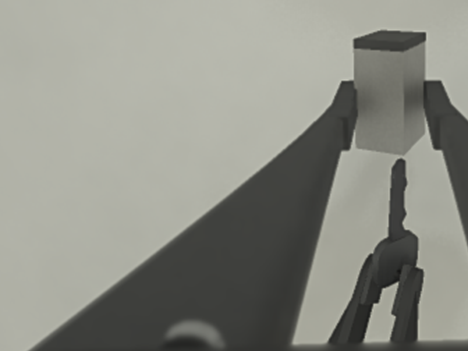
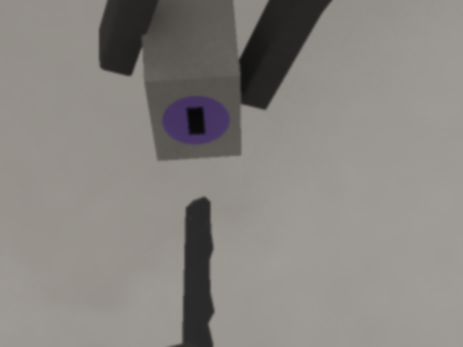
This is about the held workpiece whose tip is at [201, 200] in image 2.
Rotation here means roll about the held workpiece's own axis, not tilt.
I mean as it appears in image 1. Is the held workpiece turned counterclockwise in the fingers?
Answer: no
